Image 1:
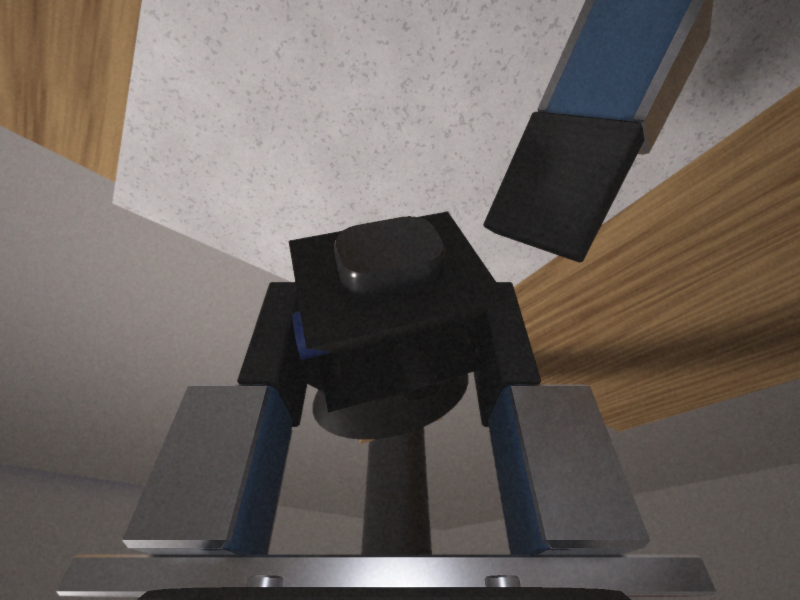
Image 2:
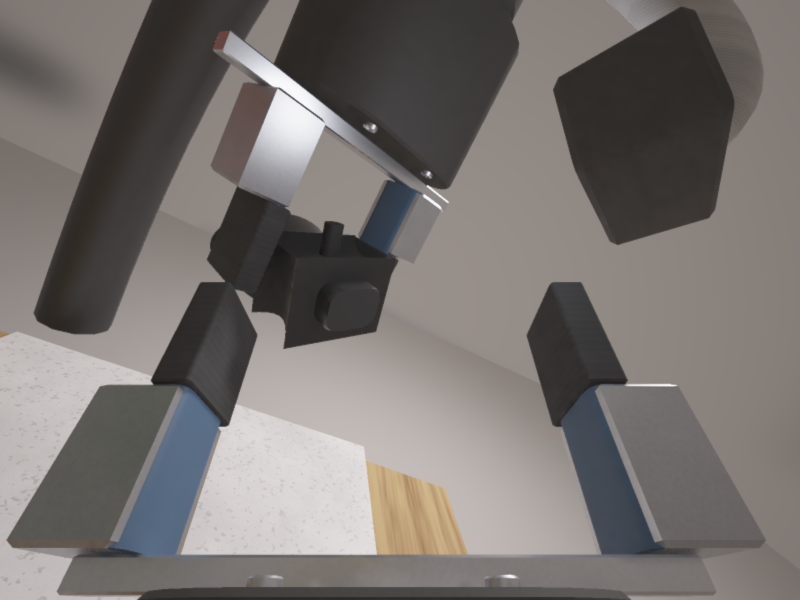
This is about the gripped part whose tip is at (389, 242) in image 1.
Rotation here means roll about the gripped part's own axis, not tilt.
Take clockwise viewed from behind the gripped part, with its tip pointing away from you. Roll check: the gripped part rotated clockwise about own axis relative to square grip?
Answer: Yes
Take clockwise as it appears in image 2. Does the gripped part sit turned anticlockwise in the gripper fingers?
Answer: Yes
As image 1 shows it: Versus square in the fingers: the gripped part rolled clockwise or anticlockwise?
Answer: Anticlockwise
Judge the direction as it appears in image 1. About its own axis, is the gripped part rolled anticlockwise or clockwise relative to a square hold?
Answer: Anticlockwise
